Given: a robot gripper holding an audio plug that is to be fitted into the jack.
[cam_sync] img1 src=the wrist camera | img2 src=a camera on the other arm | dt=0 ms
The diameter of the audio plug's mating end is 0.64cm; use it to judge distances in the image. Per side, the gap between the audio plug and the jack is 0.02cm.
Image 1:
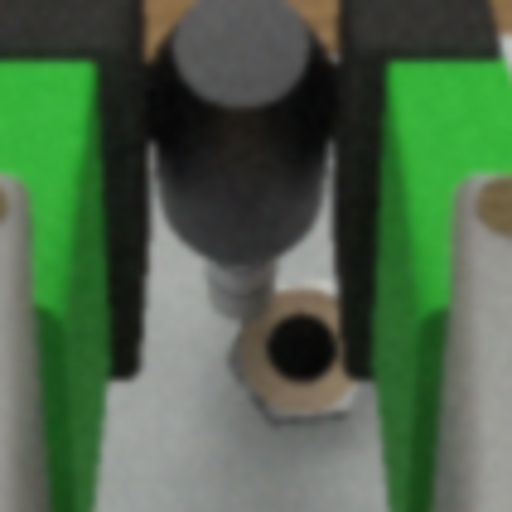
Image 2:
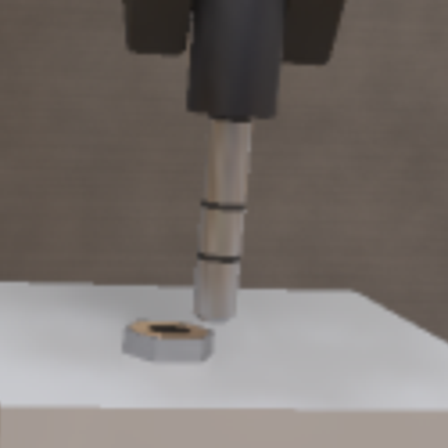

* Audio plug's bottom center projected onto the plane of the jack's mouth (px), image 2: [211, 338]
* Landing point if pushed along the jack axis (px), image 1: [241, 298]
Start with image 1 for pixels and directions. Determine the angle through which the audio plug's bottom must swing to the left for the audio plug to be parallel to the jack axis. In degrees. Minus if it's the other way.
0
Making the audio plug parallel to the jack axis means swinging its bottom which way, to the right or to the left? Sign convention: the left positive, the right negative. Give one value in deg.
0
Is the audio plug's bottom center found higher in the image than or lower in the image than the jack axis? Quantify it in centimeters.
Higher, 0.47 cm
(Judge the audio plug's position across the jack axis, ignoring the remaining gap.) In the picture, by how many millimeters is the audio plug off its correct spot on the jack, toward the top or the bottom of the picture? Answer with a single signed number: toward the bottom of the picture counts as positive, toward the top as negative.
-4.7 mm
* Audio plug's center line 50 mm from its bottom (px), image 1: [241, 85]
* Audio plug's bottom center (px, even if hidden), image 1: [241, 290]
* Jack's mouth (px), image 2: [169, 329]
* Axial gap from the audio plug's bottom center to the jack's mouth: 0.28 cm
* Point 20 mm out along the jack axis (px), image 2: [179, 196]
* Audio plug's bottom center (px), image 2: [213, 319]
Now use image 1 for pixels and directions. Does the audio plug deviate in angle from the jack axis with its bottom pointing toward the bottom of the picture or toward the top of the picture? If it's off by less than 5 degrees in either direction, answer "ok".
ok
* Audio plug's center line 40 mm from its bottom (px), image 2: [237, 41]
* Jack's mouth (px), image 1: [302, 348]
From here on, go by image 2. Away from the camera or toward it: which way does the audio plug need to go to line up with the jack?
away
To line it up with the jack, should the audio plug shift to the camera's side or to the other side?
the other side
